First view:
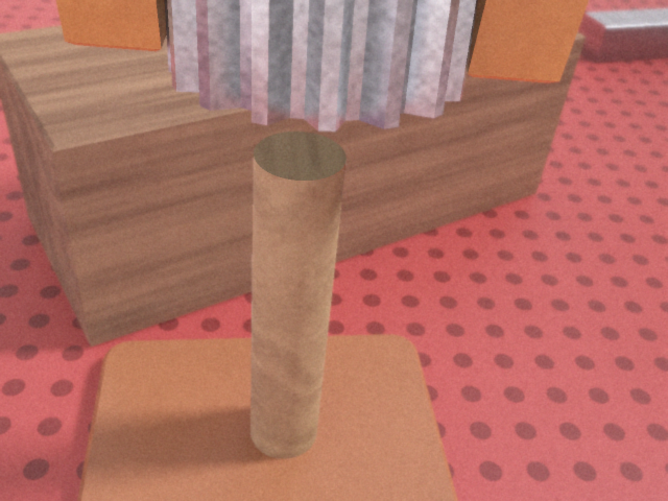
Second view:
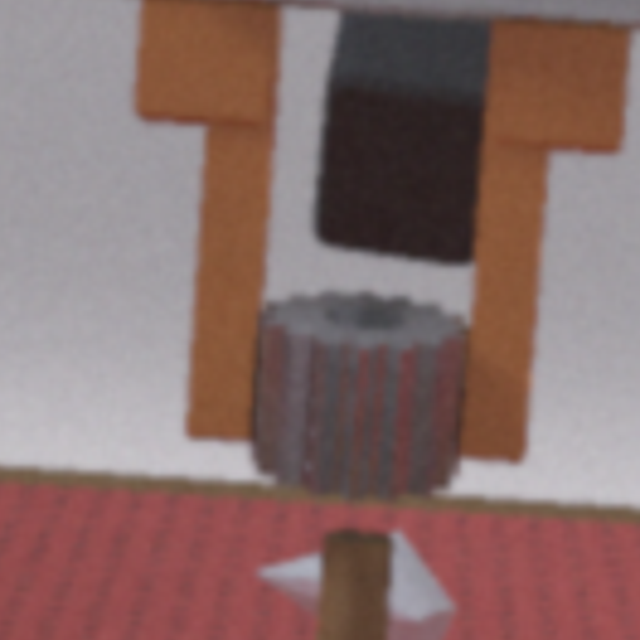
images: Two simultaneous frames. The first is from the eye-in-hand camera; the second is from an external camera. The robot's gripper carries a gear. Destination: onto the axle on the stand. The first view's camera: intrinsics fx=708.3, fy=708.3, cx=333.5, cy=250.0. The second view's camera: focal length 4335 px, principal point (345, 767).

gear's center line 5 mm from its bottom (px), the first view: (319, 29)
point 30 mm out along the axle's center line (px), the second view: (371, 343)
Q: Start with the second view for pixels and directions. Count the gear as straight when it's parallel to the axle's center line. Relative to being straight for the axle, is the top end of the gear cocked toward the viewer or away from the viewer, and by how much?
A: Toward the viewer, 7°
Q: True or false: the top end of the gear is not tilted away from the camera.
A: True
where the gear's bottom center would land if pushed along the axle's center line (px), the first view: (311, 155)
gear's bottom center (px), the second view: (354, 469)
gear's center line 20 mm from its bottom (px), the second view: (363, 343)
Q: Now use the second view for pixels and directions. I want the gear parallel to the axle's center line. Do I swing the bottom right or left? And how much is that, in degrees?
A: right, 1°
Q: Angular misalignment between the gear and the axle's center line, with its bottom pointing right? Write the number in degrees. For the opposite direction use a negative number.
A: -1
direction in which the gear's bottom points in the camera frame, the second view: [-0.07, 0.93, 0.36]
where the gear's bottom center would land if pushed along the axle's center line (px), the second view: (349, 535)
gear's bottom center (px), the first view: (317, 75)
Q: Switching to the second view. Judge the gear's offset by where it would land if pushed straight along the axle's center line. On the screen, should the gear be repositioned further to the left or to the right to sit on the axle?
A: It should be repositioned further to the right.
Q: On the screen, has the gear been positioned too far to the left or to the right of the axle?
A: It has been positioned too far to the left.
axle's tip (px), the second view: (358, 536)
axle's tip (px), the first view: (300, 154)
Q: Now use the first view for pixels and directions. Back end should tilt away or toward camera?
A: toward
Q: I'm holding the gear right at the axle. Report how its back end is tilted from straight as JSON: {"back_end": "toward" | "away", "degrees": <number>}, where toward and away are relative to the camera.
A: {"back_end": "away", "degrees": 7}
